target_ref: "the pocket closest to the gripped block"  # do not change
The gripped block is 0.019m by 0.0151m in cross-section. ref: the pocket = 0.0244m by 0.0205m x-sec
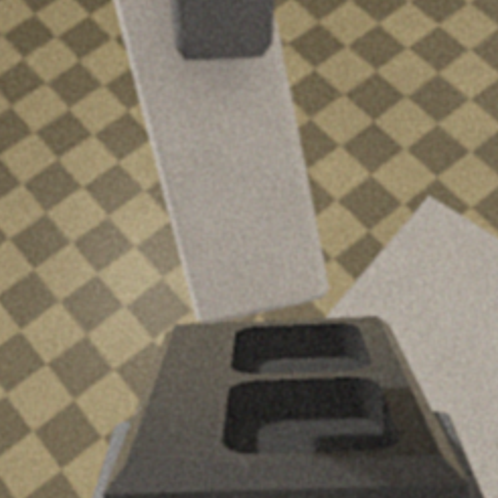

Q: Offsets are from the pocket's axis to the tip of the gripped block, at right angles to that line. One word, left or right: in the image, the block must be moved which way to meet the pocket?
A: right

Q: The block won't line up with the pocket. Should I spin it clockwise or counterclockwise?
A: Spin it 4° clockwise.

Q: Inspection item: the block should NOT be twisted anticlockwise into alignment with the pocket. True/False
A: True

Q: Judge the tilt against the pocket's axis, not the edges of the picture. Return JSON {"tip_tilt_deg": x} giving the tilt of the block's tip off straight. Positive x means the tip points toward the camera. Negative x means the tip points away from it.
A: {"tip_tilt_deg": -6}

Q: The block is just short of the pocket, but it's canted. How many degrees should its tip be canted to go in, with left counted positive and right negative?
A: +9°
